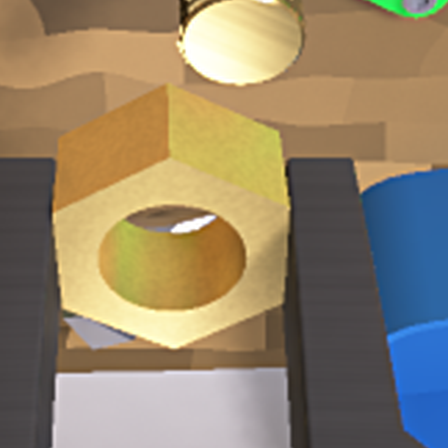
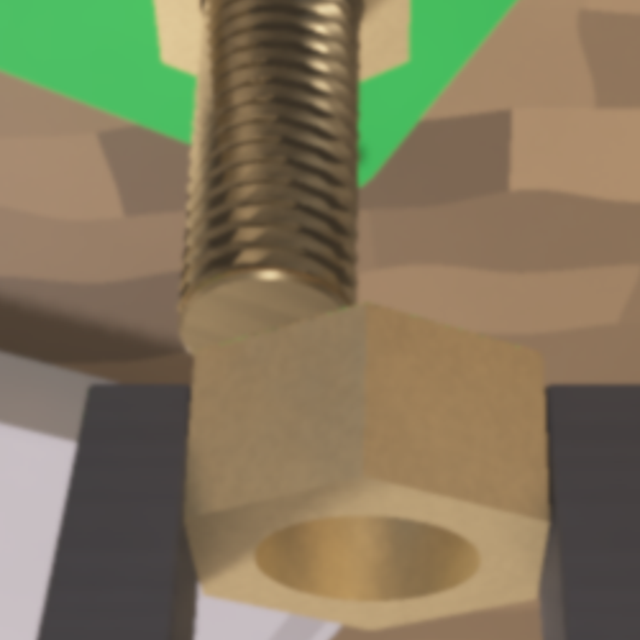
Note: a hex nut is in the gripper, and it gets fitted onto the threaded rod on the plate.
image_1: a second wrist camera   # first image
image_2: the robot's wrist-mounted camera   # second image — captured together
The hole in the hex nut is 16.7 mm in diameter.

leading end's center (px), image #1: (170, 181)
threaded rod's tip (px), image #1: (242, 42)
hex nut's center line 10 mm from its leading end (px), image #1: (171, 238)
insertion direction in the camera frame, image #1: [0.00, -0.72, 0.69]
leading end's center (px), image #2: (370, 395)
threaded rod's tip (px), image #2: (267, 333)
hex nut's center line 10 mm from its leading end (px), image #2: (368, 515)
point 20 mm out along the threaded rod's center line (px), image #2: (258, 530)
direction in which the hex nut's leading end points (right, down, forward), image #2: [0.02, -0.86, 0.51]
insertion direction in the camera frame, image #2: [0.00, -0.76, 0.65]
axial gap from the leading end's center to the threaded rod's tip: 14.0 mm
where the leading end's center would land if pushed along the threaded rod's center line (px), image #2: (370, 259)
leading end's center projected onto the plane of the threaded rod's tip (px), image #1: (170, 97)

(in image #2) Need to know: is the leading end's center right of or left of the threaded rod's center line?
right

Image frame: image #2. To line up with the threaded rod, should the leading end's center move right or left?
left

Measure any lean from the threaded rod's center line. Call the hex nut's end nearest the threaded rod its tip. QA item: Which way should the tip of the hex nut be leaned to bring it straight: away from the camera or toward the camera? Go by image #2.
The tip should be leaned 10° away from the camera.

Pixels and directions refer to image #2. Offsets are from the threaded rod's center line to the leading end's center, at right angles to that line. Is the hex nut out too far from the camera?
No

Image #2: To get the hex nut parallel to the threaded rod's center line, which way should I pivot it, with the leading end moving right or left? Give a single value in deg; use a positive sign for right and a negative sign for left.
-1

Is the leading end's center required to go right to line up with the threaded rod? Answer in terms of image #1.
yes

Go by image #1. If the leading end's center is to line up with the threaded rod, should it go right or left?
right
